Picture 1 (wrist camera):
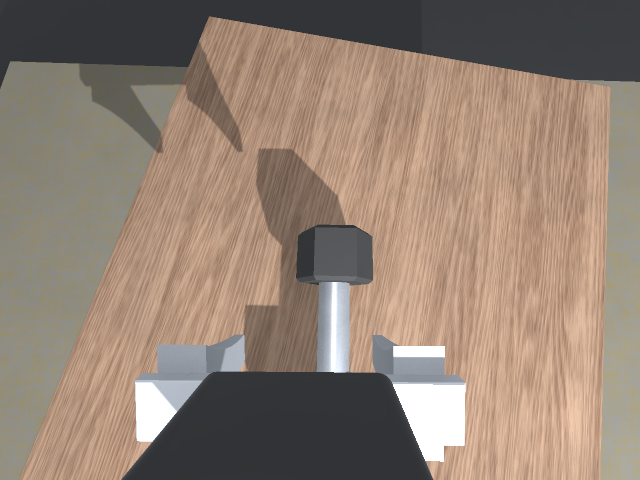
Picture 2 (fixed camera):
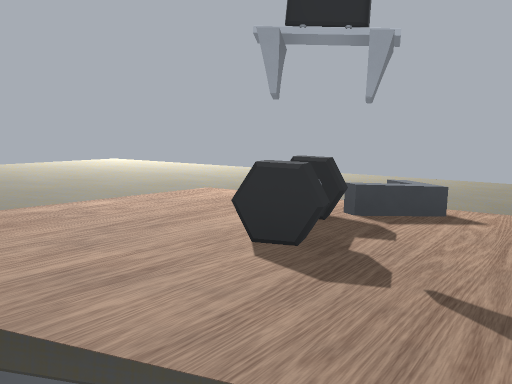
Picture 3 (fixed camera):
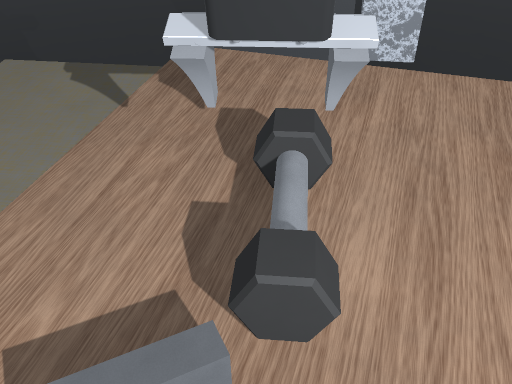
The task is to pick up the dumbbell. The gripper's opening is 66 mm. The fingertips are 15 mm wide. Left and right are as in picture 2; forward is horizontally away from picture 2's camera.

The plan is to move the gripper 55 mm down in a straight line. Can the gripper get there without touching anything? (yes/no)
yes
